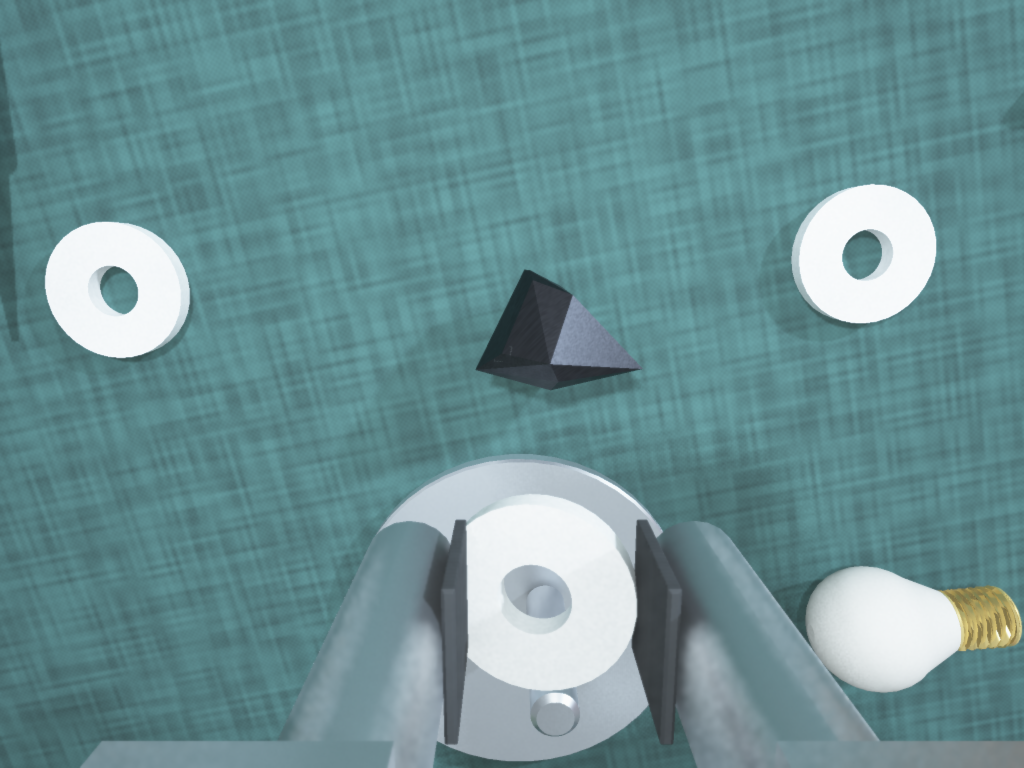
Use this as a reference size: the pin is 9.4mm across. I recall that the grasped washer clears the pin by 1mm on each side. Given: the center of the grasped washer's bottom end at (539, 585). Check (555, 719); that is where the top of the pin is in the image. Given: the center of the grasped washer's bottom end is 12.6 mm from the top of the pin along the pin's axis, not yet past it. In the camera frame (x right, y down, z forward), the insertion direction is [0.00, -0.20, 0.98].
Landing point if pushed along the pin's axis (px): (536, 549)
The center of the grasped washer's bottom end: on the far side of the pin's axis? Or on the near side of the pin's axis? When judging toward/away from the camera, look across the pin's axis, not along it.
Near side
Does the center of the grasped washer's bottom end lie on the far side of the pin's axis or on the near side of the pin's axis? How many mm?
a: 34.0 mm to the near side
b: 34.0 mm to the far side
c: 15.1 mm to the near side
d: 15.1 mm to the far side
a
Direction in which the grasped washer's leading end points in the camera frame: [0.20, -0.19, 0.96]
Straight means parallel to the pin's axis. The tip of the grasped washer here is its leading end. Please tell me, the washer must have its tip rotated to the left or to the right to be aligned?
To the left.
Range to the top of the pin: 14.0 cm
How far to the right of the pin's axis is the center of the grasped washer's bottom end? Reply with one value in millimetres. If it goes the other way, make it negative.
-0.7
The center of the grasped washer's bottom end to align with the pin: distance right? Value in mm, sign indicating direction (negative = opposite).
0.7
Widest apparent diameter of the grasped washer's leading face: 195 px
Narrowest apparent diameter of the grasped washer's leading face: 173 px
